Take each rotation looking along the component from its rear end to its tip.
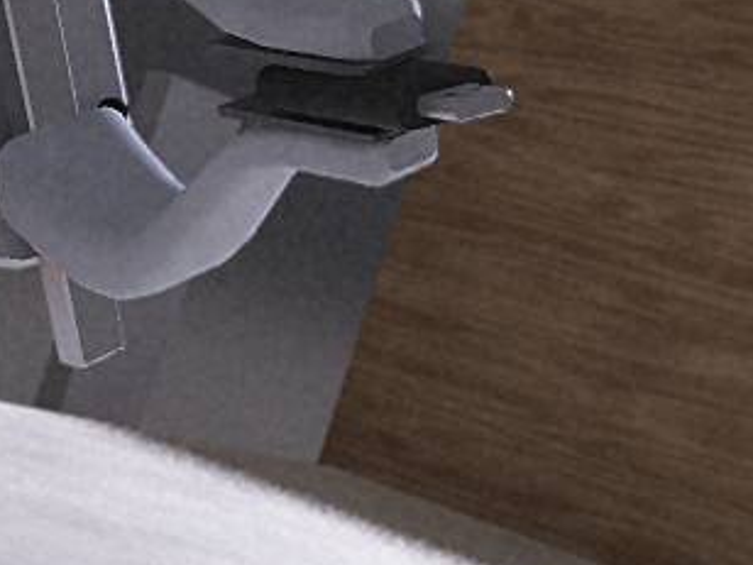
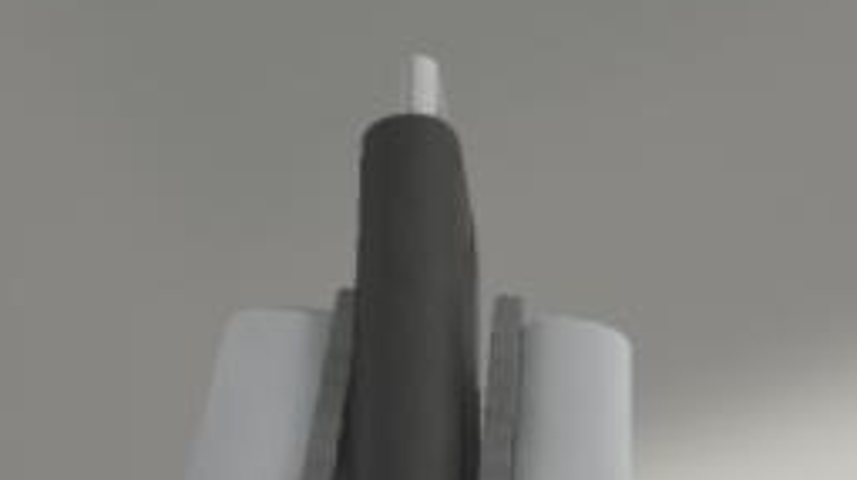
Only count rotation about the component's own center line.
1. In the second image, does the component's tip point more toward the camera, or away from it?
Away
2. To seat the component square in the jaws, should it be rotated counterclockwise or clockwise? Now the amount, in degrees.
4 degrees clockwise
